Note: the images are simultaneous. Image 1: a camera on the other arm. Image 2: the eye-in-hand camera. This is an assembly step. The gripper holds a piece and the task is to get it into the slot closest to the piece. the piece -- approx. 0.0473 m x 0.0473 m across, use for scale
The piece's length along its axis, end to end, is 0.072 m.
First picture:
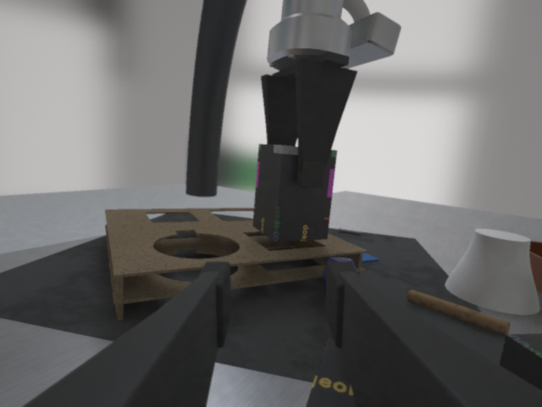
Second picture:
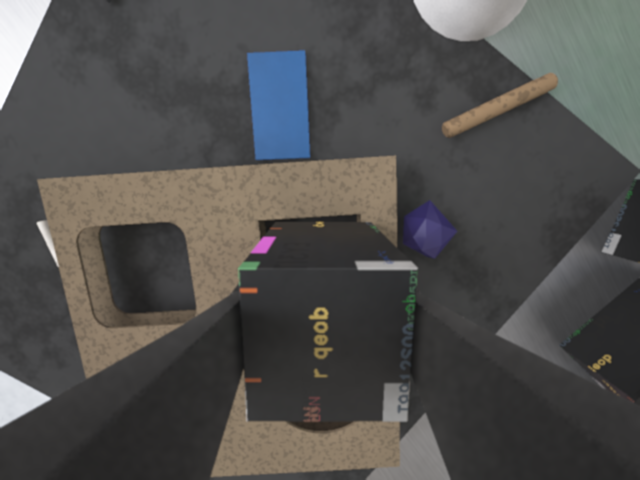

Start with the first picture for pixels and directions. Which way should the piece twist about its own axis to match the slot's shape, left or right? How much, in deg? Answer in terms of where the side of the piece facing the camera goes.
4° right

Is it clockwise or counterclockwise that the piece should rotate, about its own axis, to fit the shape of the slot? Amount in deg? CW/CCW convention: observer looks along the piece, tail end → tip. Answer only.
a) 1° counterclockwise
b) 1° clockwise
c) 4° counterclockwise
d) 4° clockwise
c

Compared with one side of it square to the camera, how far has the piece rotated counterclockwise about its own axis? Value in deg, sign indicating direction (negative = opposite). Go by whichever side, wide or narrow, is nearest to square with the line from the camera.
28

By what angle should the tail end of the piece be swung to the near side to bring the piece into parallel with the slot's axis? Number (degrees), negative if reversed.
0

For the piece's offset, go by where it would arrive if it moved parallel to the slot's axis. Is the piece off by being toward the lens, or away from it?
Toward the lens, 4 mm.

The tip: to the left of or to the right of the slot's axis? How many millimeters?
4 mm right

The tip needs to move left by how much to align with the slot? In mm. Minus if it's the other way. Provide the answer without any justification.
4

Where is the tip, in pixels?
(288, 232)

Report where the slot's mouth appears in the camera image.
(282, 239)

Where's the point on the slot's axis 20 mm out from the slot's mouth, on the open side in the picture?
(285, 216)

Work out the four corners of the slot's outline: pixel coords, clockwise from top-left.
(242, 232), (293, 229), (326, 246), (269, 250)

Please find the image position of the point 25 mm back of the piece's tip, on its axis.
(291, 203)

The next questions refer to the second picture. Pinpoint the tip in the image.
(323, 267)

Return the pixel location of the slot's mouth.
(312, 266)

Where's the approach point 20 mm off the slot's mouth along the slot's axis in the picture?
(312, 279)

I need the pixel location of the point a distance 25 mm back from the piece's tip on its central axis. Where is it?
(324, 285)

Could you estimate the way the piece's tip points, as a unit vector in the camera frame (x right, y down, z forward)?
[0.00, -0.20, 0.98]

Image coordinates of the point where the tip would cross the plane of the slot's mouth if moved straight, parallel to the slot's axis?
(322, 262)

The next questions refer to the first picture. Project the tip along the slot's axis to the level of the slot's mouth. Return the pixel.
(287, 240)
